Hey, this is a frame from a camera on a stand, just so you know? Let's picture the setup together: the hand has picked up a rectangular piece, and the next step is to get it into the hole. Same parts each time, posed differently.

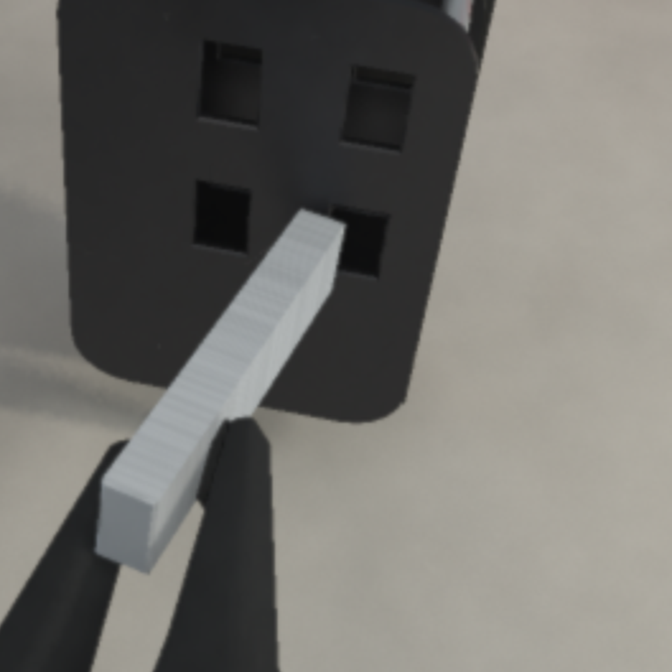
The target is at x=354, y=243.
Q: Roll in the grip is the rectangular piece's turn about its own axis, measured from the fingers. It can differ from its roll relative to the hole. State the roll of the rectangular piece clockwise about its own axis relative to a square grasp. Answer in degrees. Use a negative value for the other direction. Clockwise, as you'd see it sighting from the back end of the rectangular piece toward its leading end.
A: 32.5
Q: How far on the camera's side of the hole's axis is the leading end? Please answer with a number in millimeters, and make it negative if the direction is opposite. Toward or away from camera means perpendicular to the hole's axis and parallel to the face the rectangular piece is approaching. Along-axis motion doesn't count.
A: -1

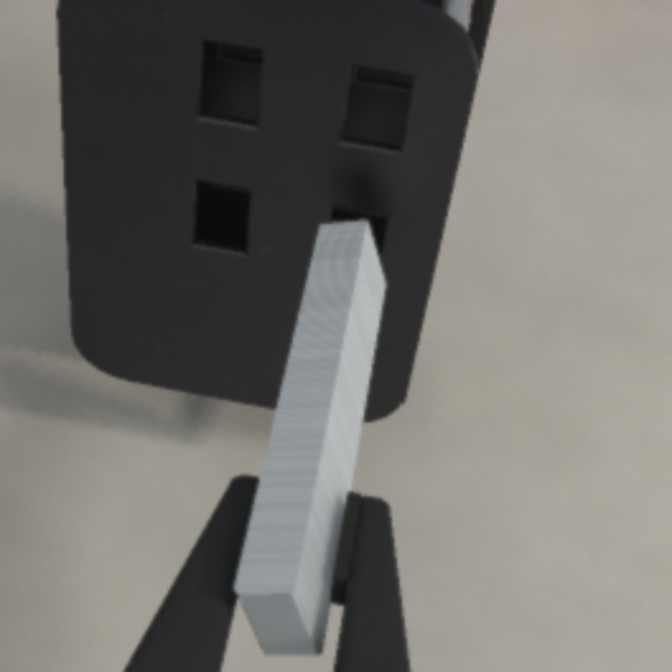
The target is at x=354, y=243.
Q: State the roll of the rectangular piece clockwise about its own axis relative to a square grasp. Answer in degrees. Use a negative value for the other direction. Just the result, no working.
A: -17.9
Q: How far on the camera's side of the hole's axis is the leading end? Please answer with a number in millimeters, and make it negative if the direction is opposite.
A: 5

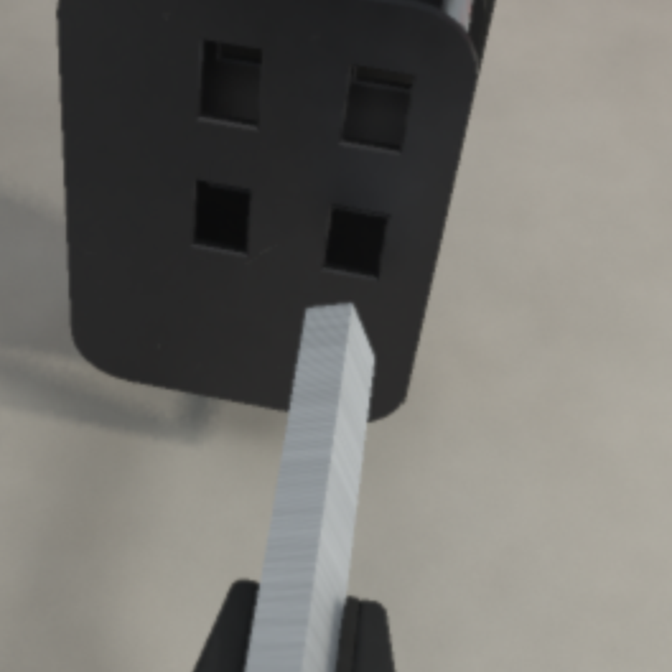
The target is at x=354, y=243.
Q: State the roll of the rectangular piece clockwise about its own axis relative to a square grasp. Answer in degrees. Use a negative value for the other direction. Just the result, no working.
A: -22.1
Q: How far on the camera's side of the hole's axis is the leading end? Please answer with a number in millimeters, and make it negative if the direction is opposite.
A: -11

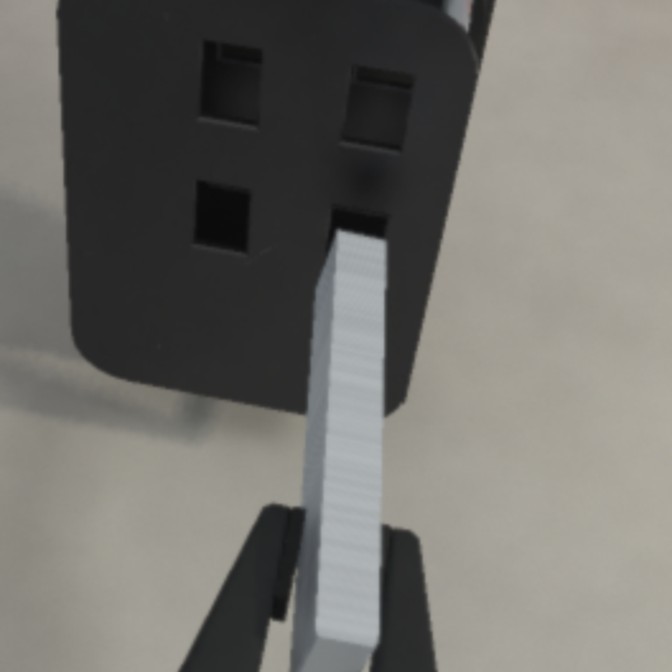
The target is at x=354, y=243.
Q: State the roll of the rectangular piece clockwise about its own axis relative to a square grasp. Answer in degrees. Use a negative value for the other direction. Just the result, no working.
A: 8.8
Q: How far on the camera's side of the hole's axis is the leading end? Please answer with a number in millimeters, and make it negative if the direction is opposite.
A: 6

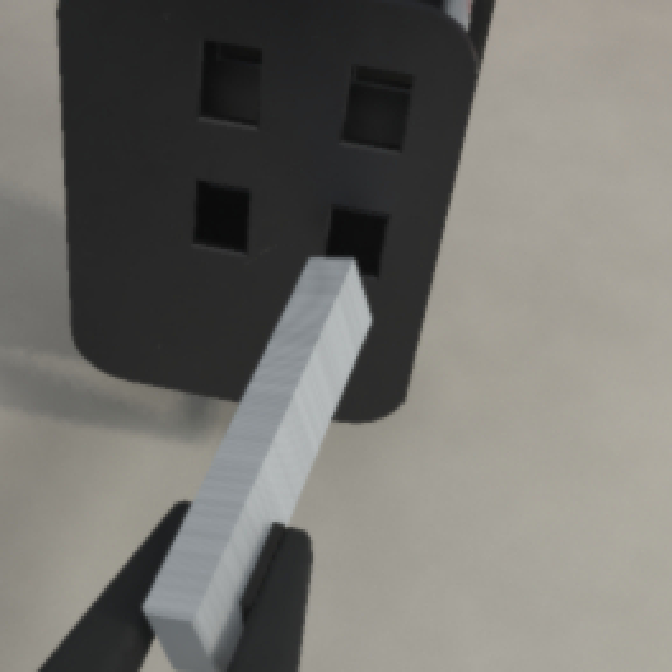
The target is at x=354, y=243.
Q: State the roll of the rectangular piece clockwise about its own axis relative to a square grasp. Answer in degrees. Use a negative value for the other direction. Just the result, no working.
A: -11.2
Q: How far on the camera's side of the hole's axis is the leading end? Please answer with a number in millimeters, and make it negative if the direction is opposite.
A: -6

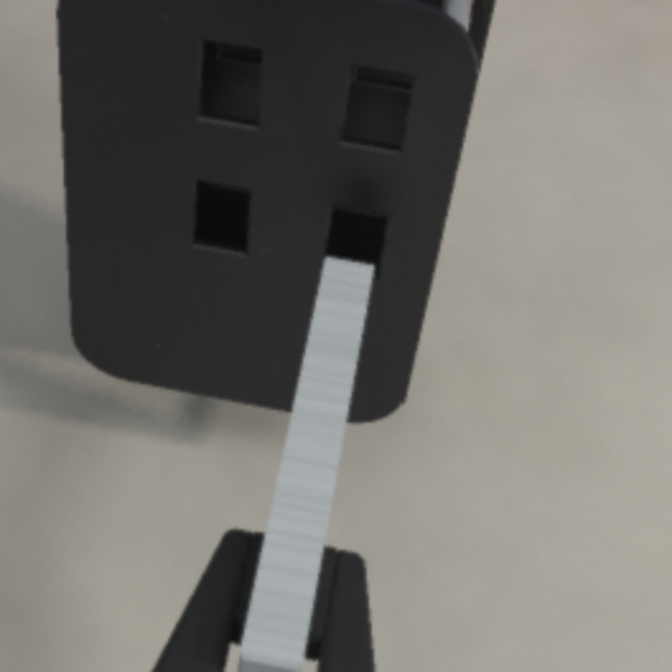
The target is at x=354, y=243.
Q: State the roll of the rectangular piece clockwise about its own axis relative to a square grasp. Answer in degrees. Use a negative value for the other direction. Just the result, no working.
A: 0.0
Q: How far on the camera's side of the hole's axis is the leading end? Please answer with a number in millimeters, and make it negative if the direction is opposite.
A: 0

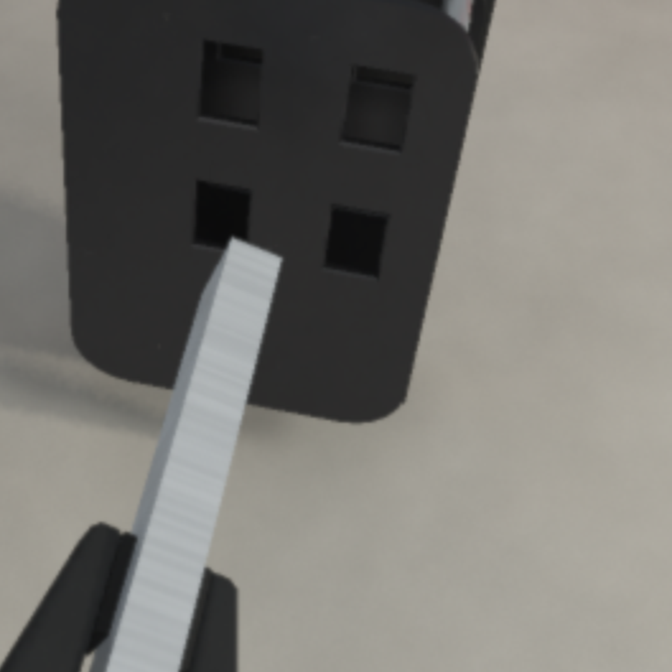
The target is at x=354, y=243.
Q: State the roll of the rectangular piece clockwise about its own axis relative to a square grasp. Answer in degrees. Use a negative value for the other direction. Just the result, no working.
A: -6.3
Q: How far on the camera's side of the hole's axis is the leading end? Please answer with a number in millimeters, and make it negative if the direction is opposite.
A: 15

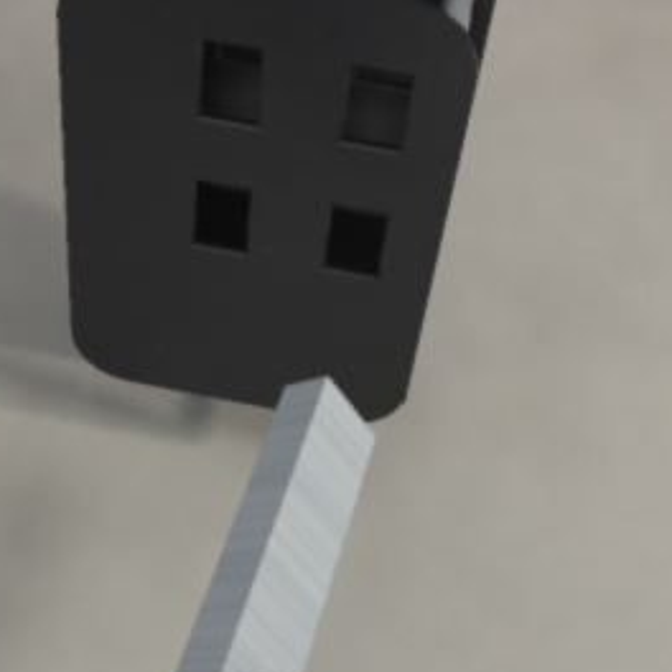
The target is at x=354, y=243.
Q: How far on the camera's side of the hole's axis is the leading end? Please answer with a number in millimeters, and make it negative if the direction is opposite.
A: -1
